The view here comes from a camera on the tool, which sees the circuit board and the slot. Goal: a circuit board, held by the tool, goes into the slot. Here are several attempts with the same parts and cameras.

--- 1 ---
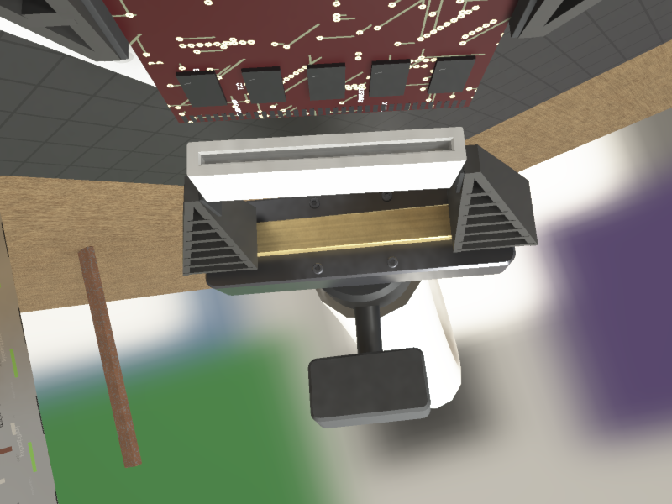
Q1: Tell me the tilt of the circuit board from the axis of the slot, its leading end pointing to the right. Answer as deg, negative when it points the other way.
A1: 0.0
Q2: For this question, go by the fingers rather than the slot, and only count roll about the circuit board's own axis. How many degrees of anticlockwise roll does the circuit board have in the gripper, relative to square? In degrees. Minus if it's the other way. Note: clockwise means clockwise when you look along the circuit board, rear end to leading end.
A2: 0.0
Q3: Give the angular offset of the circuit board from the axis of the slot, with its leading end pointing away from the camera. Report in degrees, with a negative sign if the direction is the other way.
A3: 0.0
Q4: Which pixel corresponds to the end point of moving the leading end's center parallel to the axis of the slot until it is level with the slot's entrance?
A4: [326, 151]
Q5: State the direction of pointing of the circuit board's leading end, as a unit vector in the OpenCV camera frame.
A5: [0.01, 0.22, 0.98]
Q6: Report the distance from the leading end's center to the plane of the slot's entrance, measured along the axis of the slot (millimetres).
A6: 25.3 mm

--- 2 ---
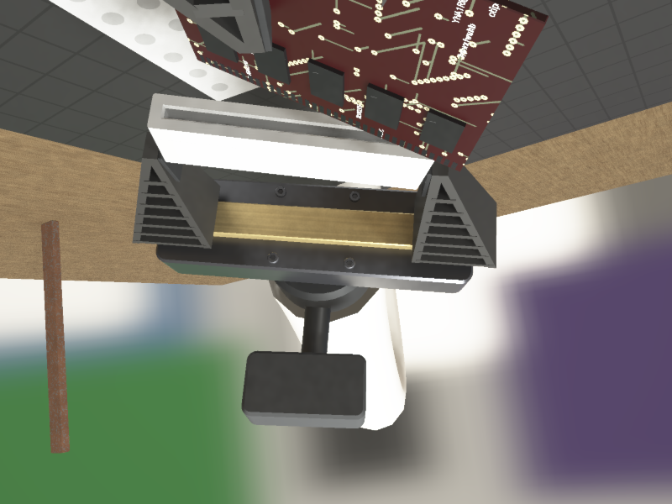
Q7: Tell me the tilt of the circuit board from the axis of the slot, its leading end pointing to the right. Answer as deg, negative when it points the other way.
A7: 5.0
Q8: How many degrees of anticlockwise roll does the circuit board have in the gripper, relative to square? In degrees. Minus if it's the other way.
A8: -28.2
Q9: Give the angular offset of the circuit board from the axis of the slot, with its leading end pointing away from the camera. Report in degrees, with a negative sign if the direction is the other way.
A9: 1.9
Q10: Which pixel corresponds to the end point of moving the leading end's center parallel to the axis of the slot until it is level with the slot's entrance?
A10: [322, 145]
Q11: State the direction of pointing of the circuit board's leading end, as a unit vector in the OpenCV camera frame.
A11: [0.01, 0.22, 0.98]
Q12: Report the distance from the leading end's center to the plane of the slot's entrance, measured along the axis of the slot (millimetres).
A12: 19.4 mm

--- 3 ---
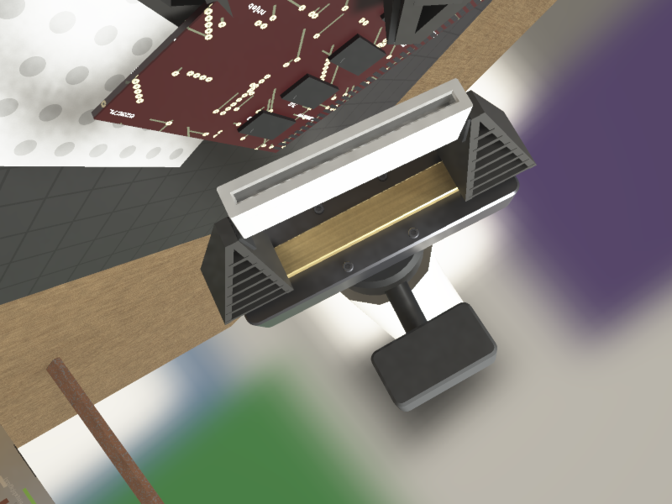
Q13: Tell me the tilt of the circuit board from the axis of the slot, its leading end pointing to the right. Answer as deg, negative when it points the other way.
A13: 26.5
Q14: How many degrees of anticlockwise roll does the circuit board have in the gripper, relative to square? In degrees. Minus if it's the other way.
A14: 24.7
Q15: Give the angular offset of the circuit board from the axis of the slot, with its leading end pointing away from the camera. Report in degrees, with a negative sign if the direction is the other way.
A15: 18.8
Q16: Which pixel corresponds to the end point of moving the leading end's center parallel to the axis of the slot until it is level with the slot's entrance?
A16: [374, 132]
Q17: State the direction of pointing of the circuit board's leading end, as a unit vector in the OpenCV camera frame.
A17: [0.48, -0.05, 0.88]
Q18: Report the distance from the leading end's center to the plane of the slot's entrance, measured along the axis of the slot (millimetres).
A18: 34.8 mm

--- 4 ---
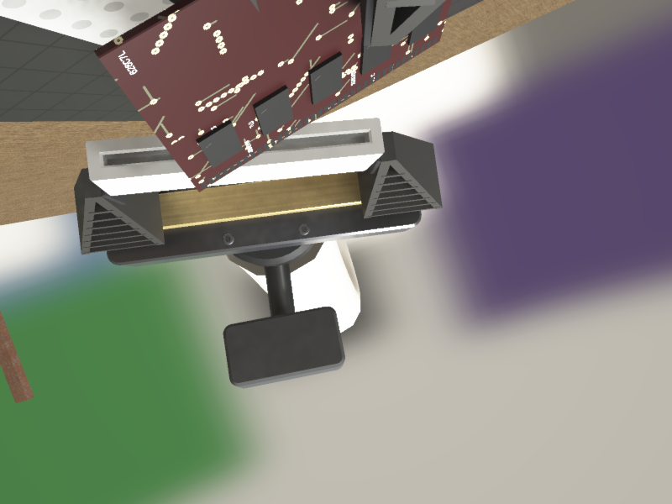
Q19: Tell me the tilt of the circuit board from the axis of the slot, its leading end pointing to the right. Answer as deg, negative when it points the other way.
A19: 12.4
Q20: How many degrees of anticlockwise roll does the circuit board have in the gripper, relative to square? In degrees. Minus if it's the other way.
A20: 30.9
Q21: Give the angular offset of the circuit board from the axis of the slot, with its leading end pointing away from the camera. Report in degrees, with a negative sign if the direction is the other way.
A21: -5.9
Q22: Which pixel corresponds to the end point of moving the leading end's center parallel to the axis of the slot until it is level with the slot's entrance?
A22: [310, 134]
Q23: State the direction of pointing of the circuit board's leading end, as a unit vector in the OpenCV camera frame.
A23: [0.01, 0.22, 0.98]
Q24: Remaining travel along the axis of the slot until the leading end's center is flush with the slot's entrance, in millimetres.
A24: Can't tell exactly from nearly end-on: roughly 15 to 32 mm. A side view would help.

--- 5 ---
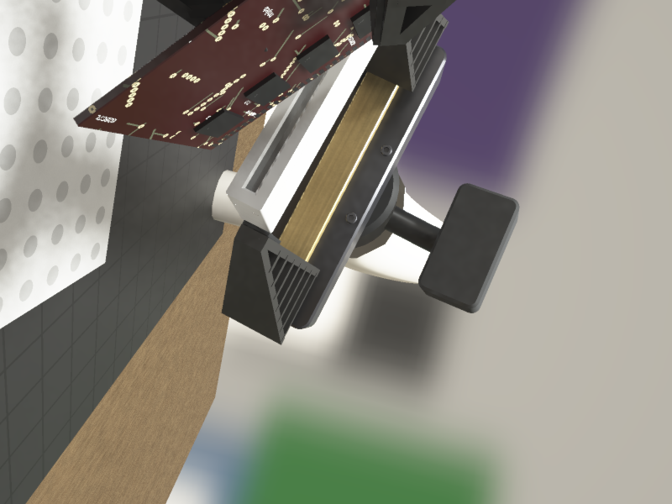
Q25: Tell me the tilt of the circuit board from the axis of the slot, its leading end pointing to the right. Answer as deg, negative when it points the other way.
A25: 9.6
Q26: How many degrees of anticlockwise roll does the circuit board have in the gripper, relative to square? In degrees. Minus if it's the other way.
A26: 28.8
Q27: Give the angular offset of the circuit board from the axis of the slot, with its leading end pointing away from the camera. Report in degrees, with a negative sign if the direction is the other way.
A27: 18.8
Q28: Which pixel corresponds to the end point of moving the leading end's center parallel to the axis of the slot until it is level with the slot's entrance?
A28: [325, 93]
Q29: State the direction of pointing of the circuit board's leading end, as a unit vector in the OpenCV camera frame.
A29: [0.15, -0.11, 0.98]
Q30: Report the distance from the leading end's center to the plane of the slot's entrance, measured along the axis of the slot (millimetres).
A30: 13.1 mm

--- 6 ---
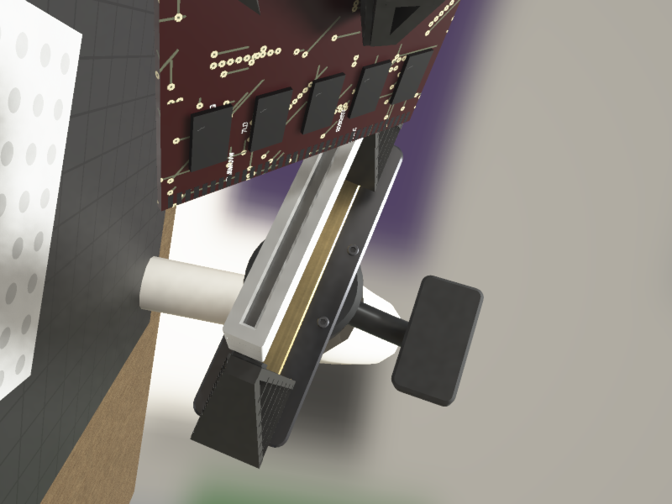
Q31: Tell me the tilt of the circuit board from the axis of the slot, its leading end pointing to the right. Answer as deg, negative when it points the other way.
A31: -5.3
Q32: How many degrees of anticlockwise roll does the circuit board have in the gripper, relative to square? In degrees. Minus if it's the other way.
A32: 35.3
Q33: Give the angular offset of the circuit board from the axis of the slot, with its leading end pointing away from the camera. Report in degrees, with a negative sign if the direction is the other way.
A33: -18.4
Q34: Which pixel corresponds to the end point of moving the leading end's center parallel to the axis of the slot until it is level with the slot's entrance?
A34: [297, 189]
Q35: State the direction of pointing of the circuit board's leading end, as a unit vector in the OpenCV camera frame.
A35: [-0.23, 0.60, 0.77]
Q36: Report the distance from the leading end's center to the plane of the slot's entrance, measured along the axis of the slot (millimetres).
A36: 17.3 mm

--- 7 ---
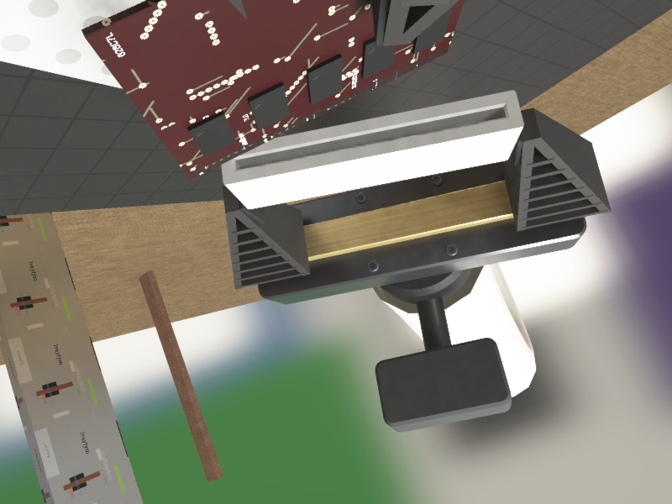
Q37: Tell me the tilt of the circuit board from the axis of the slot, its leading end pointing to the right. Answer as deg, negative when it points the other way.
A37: -6.6
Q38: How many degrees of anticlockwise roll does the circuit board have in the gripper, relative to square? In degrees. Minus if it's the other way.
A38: 24.8
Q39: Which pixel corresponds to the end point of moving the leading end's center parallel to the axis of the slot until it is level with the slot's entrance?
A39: [327, 133]
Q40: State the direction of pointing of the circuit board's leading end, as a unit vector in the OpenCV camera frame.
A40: [0.01, 0.22, 0.98]
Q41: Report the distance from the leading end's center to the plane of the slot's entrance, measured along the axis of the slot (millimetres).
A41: 13.1 mm

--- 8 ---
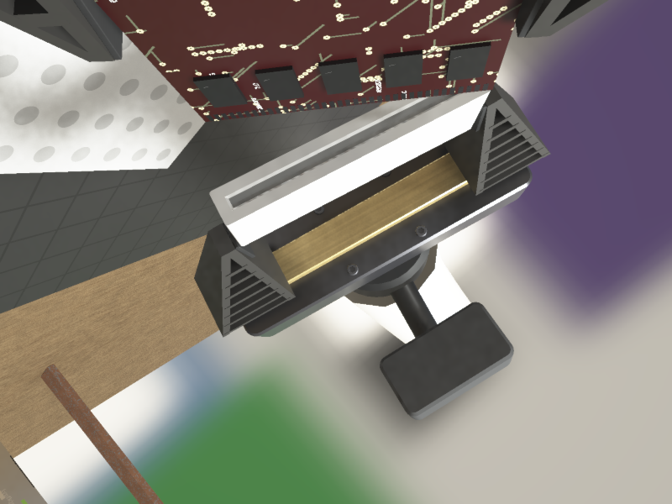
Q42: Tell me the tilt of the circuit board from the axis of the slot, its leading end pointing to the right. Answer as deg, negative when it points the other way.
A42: 6.7
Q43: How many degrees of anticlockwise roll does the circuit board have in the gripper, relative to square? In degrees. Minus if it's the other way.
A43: 0.2
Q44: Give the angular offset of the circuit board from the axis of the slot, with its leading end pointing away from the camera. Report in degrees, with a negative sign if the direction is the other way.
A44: 3.9
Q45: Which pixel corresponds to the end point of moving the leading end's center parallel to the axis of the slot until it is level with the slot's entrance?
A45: [344, 126]
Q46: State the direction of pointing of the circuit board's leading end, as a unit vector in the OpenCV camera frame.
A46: [0.12, 0.16, 0.98]
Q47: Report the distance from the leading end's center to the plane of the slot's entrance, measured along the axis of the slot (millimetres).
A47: 13.1 mm
